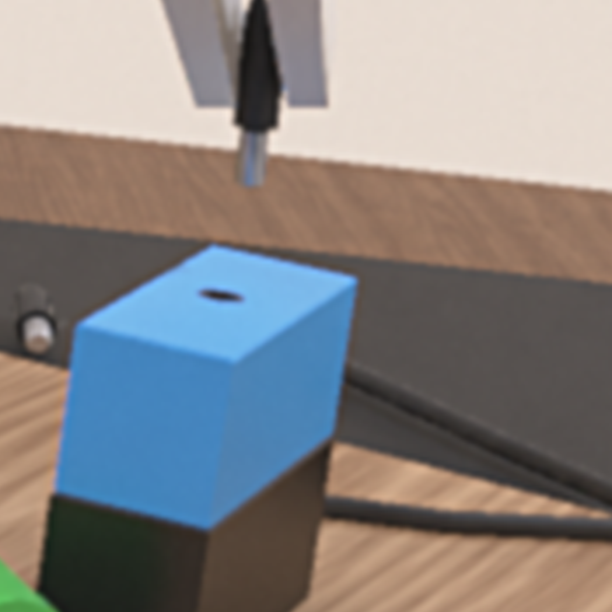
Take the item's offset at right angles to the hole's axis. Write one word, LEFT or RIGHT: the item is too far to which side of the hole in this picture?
RIGHT
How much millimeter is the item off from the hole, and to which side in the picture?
1.8 mm to the right
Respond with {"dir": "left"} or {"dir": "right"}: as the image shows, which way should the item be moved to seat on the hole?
{"dir": "left"}
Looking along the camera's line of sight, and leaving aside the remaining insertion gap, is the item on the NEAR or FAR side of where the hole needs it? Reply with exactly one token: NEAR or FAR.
FAR
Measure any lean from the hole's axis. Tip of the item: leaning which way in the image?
Right
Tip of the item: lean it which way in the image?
Left
